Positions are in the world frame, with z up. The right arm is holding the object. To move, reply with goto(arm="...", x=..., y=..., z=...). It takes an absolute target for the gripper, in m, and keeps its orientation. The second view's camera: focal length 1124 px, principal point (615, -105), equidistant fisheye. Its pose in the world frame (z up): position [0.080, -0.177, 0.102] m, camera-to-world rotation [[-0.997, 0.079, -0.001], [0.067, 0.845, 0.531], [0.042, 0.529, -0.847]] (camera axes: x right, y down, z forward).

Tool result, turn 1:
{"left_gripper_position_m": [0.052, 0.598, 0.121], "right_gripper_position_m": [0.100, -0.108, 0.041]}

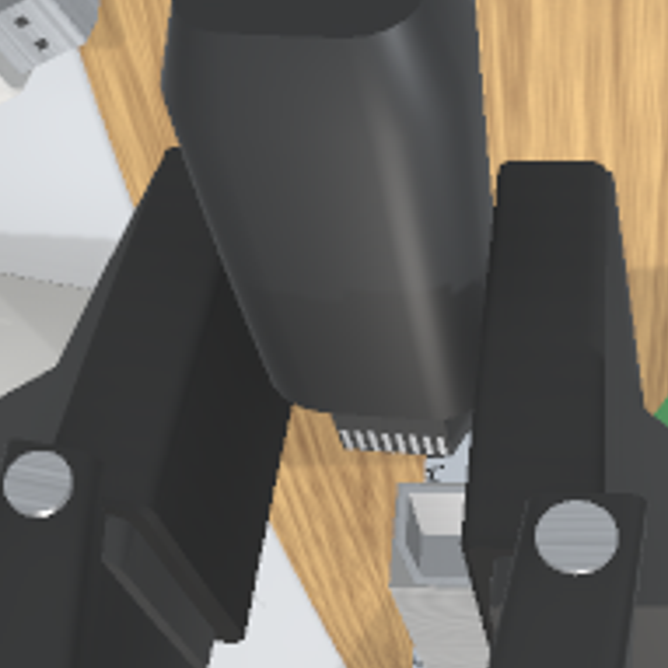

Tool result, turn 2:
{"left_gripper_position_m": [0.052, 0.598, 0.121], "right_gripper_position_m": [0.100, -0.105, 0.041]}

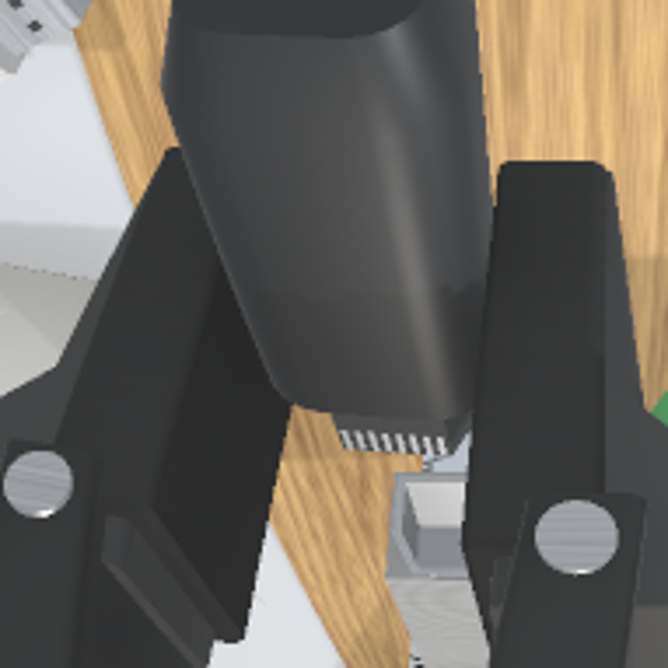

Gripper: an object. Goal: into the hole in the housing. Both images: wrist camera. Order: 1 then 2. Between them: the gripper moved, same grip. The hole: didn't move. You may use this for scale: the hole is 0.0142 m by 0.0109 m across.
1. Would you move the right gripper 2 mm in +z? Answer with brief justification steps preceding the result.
Now at [0.100, -0.105, 0.041]
Move by [0.000, 0.000, 0.002]
x: 0.100 + 0.000 = 0.100
y: -0.105 + 0.000 = -0.105
z: 0.041 + 0.002 = 0.043
Final answer: goto(arm="right", x=0.100, y=-0.105, z=0.043)
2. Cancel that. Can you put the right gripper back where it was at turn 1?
goto(arm="right", x=0.100, y=-0.108, z=0.041)
